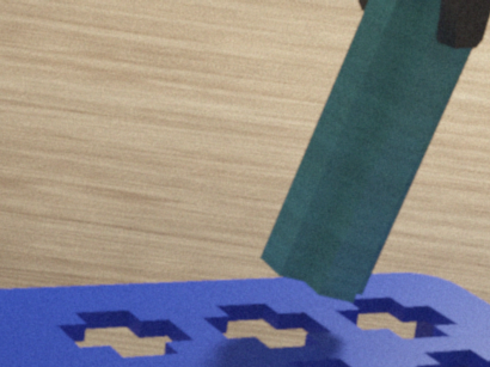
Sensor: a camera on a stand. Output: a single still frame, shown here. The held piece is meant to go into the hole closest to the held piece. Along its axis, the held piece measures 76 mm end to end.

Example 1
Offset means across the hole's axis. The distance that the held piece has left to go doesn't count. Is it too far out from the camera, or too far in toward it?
Too far out from the camera, 4 mm.

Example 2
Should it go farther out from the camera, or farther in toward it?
Farther in toward the camera, 4 mm.

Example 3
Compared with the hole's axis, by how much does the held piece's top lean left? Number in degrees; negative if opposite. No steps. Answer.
-15

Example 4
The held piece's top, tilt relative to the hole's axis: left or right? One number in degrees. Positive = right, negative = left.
15

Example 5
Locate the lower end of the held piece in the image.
[311, 276]

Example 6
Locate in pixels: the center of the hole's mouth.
[267, 324]

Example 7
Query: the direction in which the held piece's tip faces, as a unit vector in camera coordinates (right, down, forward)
[-0.39, 0.85, 0.35]

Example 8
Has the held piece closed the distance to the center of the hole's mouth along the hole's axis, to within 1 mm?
no

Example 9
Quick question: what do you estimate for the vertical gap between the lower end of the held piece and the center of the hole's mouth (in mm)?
9 mm

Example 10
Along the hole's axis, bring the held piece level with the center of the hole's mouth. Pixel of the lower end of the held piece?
[304, 323]

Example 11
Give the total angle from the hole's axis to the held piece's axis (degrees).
15°
